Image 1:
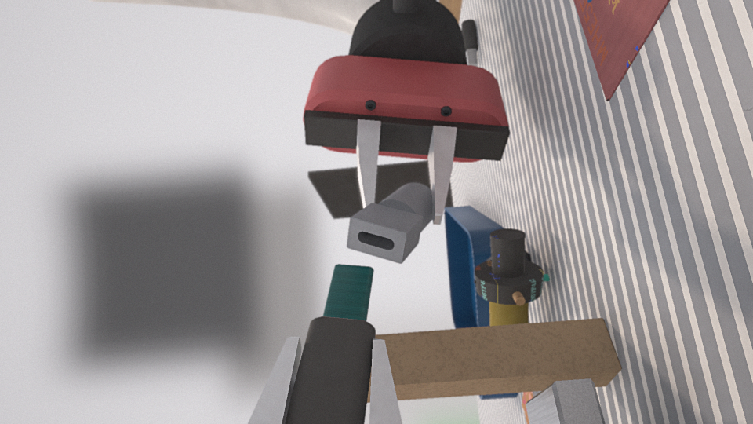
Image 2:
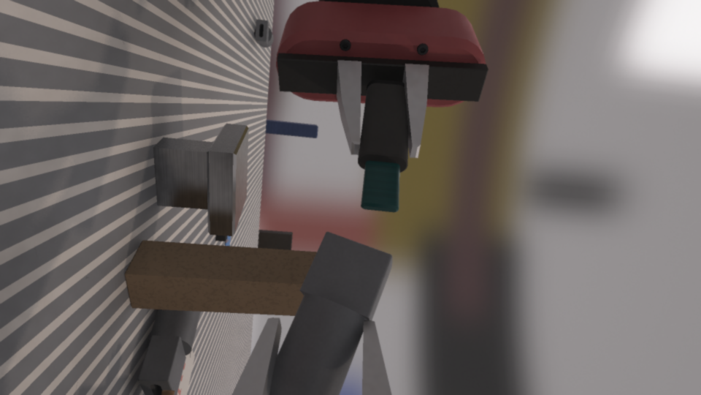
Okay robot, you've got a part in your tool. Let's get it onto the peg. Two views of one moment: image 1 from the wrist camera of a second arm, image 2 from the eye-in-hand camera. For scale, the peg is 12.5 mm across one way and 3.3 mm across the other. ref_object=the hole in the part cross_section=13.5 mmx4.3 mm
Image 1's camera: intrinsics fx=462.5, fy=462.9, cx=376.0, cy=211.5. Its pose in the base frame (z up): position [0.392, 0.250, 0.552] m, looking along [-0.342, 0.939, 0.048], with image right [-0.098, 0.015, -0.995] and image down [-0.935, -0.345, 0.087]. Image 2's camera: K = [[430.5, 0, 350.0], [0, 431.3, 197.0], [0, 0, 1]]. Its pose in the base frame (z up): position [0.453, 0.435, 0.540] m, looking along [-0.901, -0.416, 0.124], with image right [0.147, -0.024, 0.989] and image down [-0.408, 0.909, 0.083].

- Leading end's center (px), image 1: [375, 240]
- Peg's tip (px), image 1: [354, 266]
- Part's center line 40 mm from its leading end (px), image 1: [410, 208]
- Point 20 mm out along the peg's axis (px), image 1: [362, 224]
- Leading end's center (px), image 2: [360, 248]
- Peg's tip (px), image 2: [379, 209]
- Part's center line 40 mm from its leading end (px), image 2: [305, 380]
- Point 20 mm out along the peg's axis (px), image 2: [376, 258]
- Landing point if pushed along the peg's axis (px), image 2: [363, 212]
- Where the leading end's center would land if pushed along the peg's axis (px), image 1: [370, 273]
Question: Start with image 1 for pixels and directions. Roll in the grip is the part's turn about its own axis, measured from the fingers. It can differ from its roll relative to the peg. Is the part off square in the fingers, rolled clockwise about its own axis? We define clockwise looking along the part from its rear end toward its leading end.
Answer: No
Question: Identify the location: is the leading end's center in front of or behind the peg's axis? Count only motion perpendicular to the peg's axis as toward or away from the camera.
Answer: Behind
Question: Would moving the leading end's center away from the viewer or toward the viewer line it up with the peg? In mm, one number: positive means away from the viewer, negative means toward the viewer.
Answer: -1.8
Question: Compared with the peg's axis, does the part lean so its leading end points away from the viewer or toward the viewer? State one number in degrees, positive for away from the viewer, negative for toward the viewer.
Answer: -19
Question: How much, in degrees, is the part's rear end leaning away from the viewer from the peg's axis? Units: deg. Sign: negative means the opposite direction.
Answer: 19
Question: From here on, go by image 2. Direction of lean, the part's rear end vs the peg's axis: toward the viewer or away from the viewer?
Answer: Away
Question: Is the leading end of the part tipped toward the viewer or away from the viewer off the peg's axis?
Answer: Toward
